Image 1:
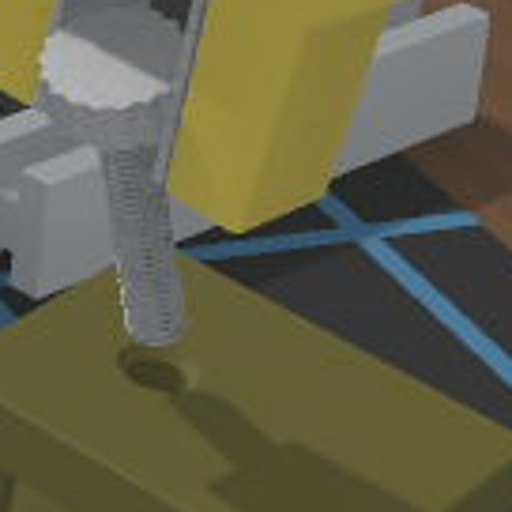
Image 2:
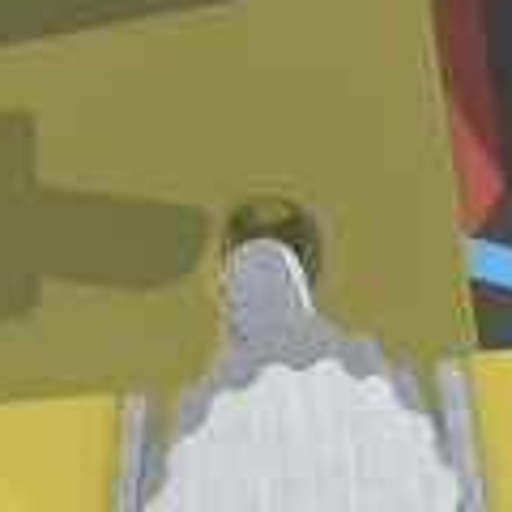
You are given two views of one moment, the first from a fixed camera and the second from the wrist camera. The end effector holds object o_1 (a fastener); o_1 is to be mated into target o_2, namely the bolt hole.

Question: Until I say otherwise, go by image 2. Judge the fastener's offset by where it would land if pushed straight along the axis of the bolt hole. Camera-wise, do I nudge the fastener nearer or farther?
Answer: farther
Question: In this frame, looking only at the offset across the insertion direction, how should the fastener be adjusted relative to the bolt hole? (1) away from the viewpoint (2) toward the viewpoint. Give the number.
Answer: 1
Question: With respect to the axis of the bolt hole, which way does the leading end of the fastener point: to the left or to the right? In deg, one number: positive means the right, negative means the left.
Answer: -3
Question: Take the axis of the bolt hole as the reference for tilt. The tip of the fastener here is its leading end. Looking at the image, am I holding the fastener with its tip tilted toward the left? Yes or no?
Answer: Yes
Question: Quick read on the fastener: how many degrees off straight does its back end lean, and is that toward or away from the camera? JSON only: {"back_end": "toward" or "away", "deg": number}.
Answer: {"back_end": "toward", "deg": 22}
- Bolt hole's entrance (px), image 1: (159, 367)
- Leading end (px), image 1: (156, 326)
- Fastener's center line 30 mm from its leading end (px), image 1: (122, 110)
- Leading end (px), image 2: (260, 288)
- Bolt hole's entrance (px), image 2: (261, 258)
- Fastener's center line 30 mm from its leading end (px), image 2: (291, 496)
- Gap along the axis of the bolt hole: 5.7 mm
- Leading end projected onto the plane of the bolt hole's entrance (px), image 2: (260, 227)
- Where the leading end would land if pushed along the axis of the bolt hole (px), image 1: (145, 373)
